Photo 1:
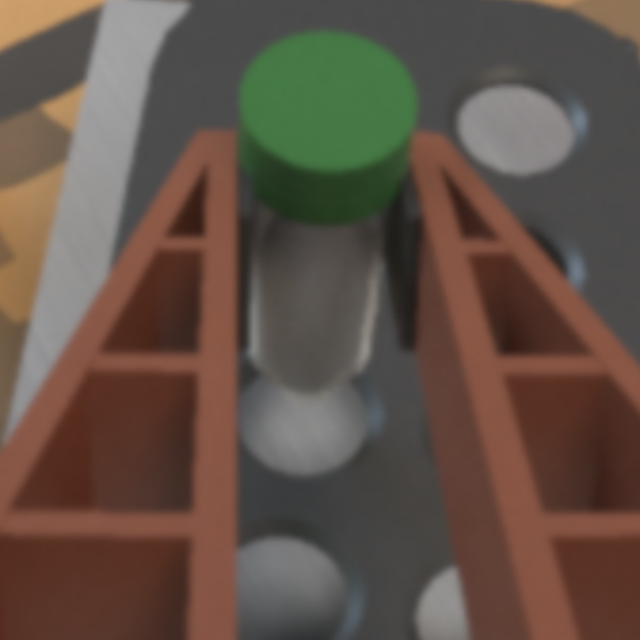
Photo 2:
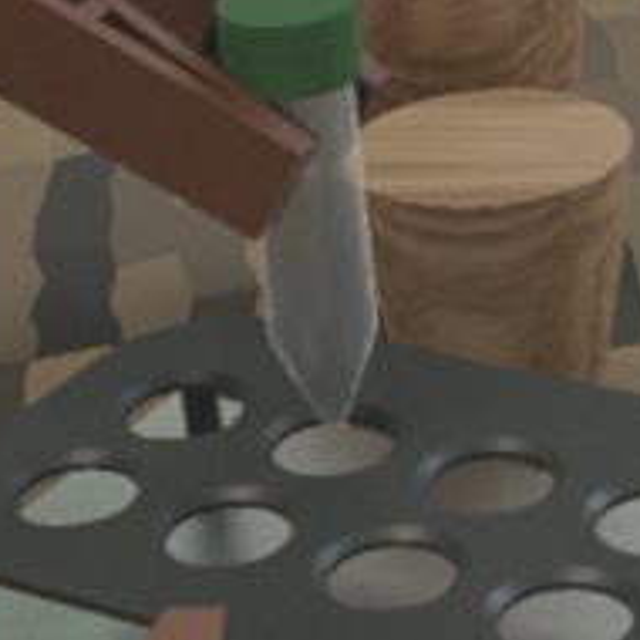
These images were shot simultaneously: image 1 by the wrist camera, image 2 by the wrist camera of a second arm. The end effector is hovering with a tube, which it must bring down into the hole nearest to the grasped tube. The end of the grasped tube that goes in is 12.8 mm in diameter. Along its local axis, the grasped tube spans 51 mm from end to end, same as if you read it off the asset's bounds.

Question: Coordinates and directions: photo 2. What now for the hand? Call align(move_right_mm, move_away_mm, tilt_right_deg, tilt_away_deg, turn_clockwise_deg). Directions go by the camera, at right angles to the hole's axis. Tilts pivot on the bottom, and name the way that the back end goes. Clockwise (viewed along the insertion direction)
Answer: align(-0.4, 0.3, 0, 0, 0)
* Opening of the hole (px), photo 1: (303, 410)
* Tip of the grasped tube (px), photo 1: (304, 394)
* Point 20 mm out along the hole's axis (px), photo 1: (310, 314)
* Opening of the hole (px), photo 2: (331, 437)
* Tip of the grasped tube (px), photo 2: (333, 418)
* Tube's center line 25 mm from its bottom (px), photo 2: (311, 224)
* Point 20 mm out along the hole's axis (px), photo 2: (314, 285)
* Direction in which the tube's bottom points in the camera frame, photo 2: [0.08, 0.81, 0.58]
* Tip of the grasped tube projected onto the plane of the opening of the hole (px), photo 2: (335, 438)
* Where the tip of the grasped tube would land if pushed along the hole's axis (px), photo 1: (303, 406)
